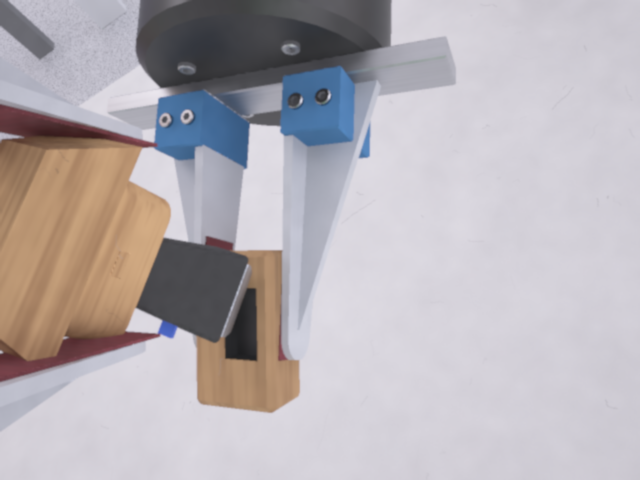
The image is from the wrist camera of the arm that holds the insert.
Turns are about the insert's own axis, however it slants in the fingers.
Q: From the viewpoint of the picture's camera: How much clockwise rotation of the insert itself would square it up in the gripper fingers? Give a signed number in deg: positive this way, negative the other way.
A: -15
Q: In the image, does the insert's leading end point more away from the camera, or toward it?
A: Away
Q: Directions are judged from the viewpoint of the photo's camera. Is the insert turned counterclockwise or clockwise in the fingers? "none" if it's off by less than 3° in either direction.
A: Clockwise
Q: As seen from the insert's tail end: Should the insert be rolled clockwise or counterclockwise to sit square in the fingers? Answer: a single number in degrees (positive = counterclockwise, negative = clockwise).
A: 15
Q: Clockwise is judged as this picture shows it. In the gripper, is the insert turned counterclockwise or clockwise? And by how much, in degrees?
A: Clockwise, 15°
